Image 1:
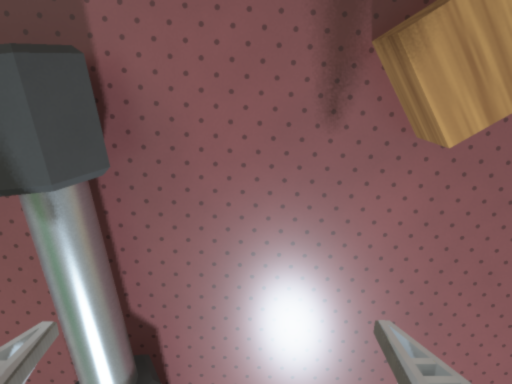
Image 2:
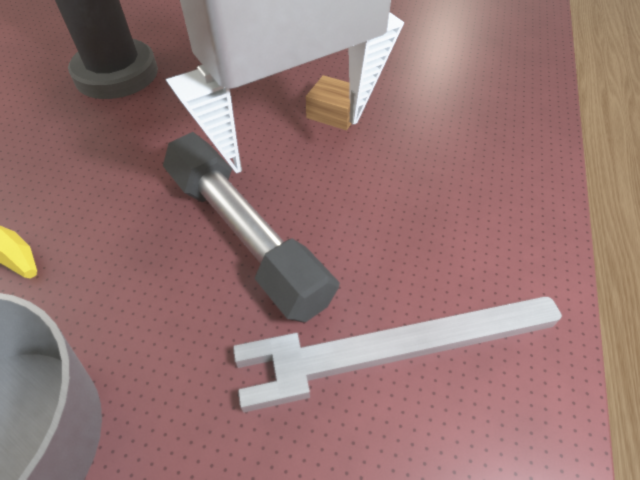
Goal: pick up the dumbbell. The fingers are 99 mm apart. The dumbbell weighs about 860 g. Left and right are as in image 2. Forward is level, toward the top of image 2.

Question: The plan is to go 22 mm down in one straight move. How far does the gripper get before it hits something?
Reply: All the way
